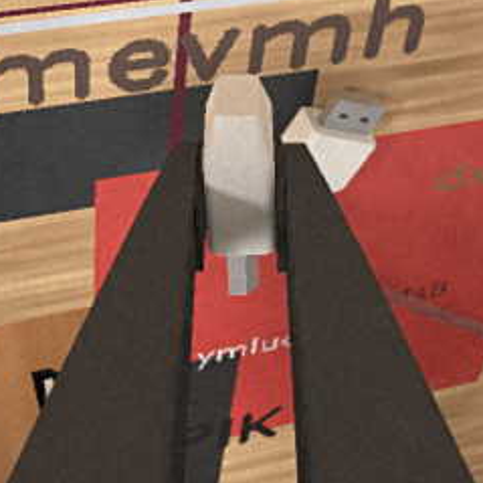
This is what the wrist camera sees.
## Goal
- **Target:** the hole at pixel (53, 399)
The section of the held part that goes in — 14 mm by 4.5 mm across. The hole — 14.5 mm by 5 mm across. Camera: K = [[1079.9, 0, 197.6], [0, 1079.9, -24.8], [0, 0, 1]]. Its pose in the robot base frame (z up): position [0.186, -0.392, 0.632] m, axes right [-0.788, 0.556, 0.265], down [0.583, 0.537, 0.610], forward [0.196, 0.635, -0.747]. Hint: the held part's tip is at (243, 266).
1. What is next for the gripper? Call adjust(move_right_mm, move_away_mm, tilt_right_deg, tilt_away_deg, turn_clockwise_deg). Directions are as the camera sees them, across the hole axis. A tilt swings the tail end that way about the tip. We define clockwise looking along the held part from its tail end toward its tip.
adjust(-30.5, -6.5, 2, 1, -19)
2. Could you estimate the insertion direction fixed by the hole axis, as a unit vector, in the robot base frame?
[0.60, 0.74, 0.31]
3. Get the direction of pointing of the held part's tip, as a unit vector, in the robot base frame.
[0.58, 0.76, 0.29]
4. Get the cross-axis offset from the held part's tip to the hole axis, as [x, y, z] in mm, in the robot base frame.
[24.2, -19.7, 0.2]
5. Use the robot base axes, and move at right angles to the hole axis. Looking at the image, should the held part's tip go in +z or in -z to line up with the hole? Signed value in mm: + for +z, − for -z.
0.2
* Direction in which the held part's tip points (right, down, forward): [0.05, 0.92, 0.38]
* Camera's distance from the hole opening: 18.2 cm
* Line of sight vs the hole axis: 49°
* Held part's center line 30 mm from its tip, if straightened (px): (242, 95)
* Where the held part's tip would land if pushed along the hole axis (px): (244, 357)
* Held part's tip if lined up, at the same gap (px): (45, 305)
